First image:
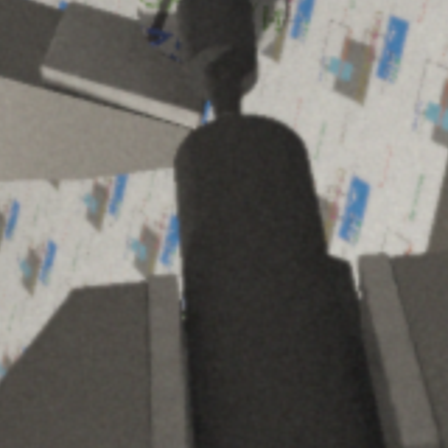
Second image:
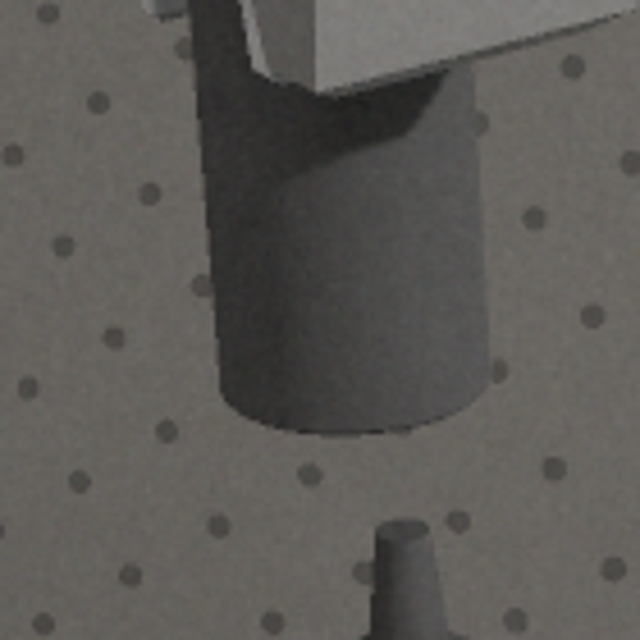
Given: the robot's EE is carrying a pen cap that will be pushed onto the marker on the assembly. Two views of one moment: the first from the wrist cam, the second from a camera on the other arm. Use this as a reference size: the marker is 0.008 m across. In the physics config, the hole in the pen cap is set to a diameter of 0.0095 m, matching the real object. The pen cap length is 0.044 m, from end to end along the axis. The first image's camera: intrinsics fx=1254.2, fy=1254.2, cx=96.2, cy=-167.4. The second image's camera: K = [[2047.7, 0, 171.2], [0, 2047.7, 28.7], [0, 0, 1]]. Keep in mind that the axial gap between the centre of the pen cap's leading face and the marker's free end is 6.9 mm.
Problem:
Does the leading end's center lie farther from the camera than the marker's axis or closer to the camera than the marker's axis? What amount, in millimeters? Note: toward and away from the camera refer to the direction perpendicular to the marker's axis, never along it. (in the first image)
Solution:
closer, 1.5 mm
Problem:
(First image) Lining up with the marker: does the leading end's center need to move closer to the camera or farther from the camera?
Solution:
farther
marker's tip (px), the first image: [228, 121]
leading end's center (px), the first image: [240, 162]
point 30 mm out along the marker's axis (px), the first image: [267, 411]
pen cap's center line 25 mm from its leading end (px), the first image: [276, 420]
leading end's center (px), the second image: [355, 385]
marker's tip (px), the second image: [402, 530]
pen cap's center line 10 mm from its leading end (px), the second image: [339, 165]
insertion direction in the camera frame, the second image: [0.08, 0.98, 0.19]
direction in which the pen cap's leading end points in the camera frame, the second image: [0.08, 0.98, 0.19]
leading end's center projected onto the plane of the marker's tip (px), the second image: [365, 531]
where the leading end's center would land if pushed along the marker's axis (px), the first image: [233, 108]
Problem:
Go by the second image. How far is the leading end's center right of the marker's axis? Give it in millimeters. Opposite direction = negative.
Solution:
-1.6
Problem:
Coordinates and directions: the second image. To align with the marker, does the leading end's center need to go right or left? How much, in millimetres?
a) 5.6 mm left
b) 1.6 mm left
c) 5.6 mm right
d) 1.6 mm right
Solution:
d
